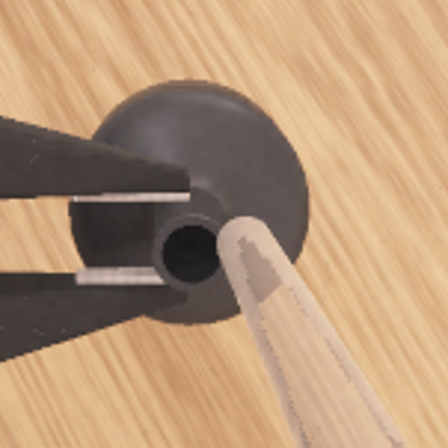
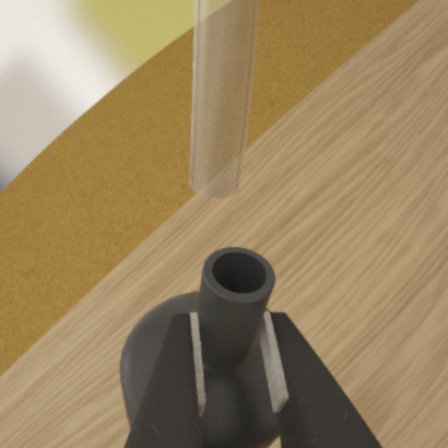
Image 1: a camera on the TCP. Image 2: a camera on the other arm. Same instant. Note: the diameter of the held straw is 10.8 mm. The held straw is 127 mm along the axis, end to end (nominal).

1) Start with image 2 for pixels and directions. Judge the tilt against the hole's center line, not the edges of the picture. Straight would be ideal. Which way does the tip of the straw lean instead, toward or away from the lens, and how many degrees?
Toward the lens, 3.0°
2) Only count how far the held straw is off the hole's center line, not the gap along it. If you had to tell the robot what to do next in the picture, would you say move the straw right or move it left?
I'd say move it right.
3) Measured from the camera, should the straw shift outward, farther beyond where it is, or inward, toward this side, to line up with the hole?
Inward
